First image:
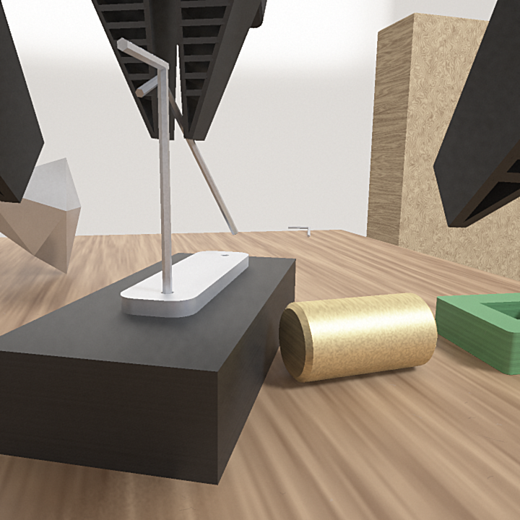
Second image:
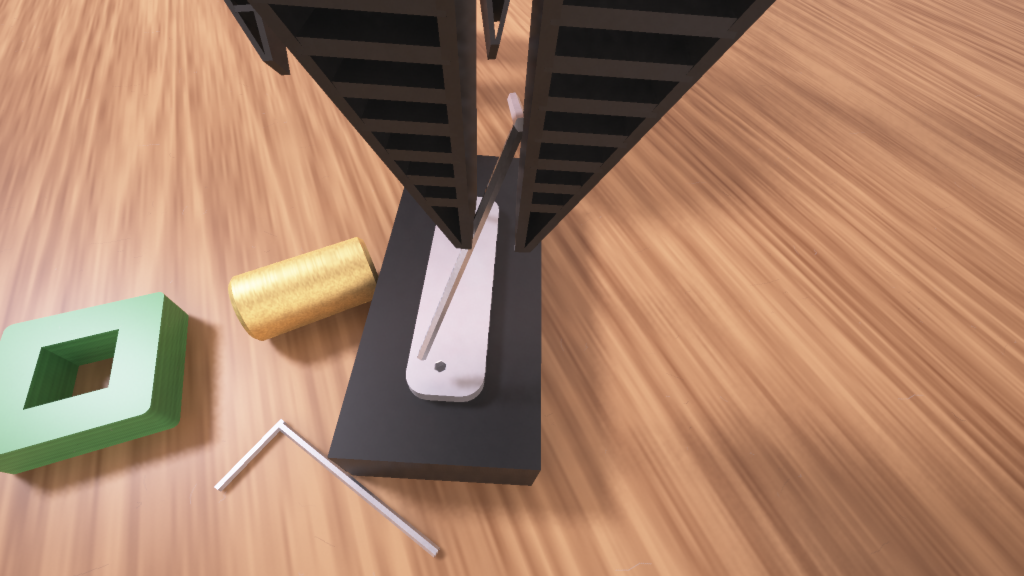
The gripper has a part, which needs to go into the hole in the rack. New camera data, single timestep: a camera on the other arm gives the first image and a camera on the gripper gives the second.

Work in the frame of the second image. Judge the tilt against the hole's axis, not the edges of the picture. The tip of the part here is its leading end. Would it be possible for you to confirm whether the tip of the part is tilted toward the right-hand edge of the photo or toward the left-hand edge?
It is tilted toward the left-hand edge.
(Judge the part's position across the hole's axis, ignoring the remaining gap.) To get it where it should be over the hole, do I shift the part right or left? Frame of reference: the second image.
right
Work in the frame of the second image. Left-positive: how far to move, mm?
-5.2 mm
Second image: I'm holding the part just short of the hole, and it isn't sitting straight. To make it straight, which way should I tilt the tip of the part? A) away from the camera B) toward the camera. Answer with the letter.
A
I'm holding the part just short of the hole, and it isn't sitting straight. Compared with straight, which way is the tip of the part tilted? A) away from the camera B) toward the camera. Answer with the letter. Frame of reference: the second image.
B
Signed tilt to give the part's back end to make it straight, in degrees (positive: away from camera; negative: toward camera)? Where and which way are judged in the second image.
-13°
